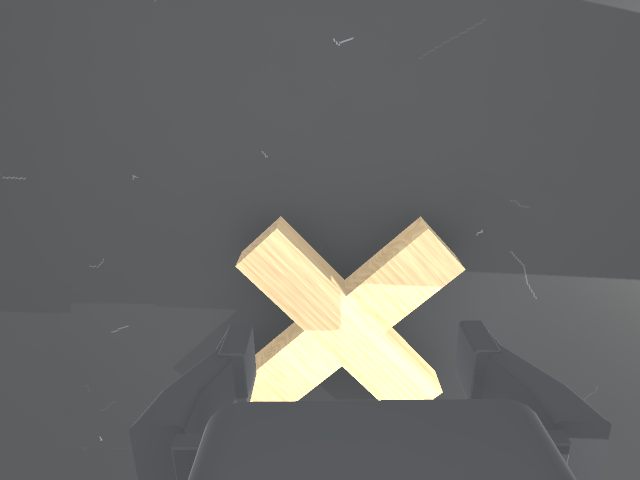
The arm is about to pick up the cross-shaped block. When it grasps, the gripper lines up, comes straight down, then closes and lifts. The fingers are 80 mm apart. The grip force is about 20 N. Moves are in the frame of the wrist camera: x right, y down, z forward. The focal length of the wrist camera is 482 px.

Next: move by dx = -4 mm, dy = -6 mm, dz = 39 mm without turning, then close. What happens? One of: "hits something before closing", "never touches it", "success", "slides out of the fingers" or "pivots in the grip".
success
